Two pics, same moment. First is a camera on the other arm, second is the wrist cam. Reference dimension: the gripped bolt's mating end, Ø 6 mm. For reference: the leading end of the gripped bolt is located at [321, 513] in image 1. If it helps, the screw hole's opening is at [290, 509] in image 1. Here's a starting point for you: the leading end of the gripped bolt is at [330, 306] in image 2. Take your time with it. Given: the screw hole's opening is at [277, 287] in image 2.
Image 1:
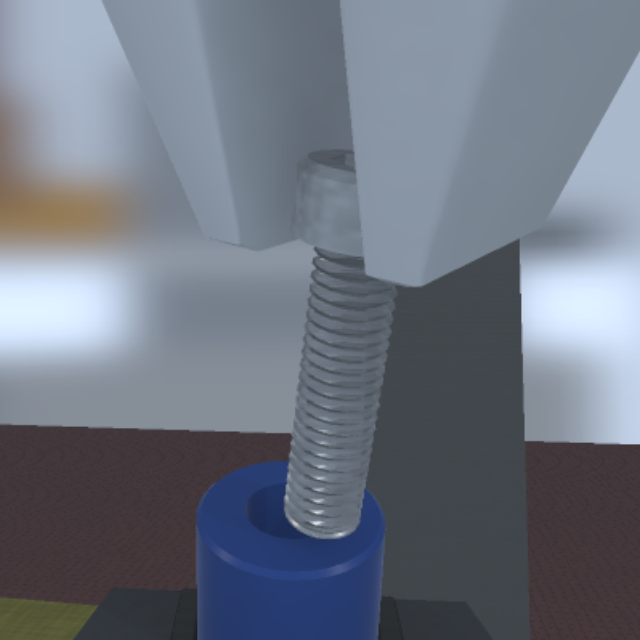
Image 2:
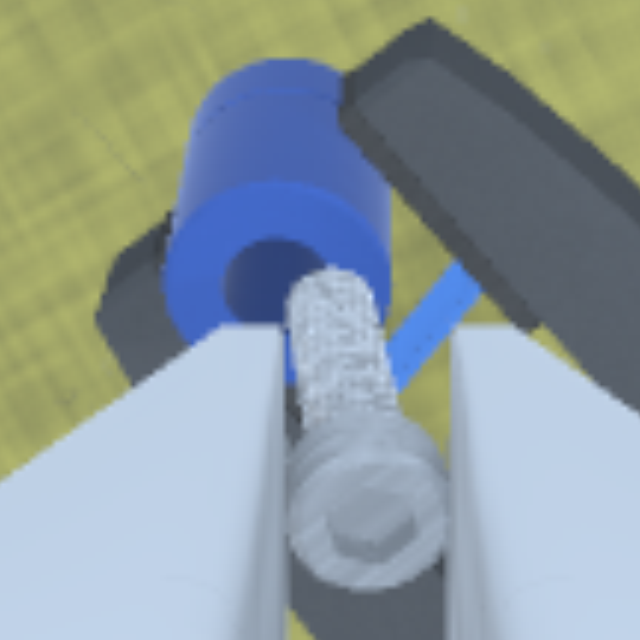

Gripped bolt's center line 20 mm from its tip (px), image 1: [355, 268]
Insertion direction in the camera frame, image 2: [0.00, -0.50, 0.87]

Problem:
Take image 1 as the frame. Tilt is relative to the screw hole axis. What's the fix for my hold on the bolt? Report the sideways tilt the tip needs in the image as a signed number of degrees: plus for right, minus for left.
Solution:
4.5°

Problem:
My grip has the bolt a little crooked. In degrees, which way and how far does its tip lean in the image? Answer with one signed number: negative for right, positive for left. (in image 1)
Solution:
4.5°
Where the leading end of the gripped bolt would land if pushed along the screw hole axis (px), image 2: [330, 295]
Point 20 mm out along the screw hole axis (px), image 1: [297, 271]

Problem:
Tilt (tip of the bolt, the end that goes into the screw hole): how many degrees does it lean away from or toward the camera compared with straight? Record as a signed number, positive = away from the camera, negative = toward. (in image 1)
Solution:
3.7°

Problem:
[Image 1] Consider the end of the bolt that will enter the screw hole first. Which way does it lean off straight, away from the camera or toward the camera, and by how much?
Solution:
Away from the camera, 3.7°
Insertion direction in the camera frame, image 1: [-0.01, 0.97, 0.26]
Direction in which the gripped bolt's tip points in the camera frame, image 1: [-0.09, 0.94, 0.32]
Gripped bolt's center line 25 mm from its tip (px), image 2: [368, 505]
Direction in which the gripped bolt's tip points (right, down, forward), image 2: [-0.10, -0.50, 0.86]
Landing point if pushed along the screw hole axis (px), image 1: [320, 531]

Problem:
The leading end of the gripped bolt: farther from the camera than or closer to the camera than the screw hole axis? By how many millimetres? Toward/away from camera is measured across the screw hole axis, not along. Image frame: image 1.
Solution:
Closer, 2.6 mm

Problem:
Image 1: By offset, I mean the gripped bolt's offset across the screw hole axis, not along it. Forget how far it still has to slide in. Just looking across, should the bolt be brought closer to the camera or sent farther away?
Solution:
farther away

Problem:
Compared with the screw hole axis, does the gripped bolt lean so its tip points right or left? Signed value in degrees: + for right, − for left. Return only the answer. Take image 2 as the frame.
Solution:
-5.8
